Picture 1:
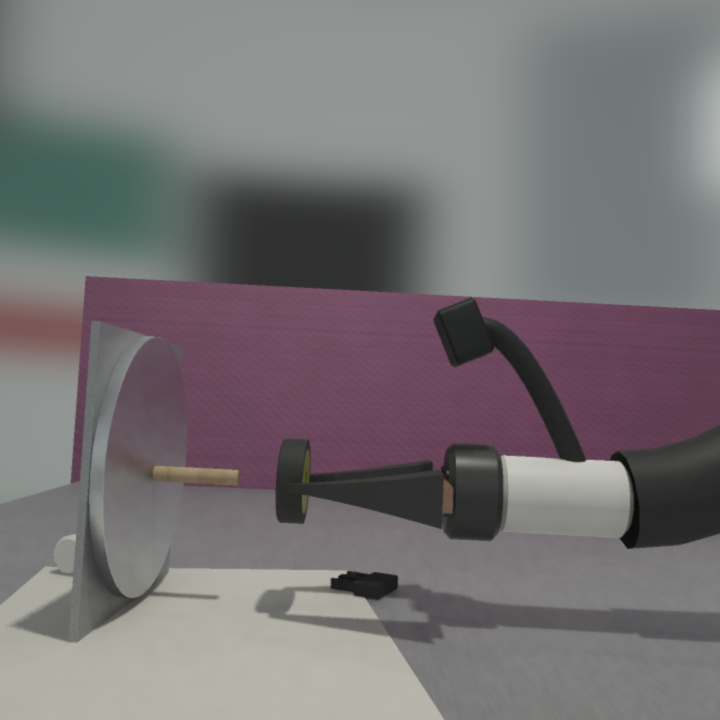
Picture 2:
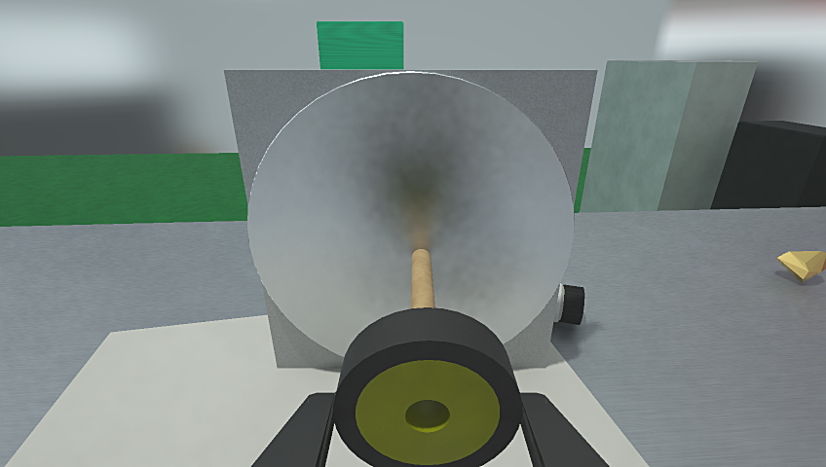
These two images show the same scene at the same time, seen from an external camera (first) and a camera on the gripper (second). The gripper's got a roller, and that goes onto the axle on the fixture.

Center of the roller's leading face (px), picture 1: (281, 480)
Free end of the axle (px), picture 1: (238, 477)
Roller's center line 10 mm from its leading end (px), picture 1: (298, 480)
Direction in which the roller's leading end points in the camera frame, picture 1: [-1.00, -0.05, 0.04]
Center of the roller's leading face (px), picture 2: (425, 375)
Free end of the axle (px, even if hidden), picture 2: (423, 322)
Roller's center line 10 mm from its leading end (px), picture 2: (427, 402)
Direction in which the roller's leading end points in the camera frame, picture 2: [0.00, -0.41, 0.91]
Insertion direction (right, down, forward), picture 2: [0.00, -0.41, 0.91]
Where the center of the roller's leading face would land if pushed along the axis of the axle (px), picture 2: (423, 322)
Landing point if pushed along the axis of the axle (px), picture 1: (238, 477)

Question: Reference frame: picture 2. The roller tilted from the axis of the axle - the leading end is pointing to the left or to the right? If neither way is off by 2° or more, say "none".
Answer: none

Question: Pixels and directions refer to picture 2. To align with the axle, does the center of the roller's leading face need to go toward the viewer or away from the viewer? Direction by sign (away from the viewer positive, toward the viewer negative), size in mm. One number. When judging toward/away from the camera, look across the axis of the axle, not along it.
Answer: 0.0
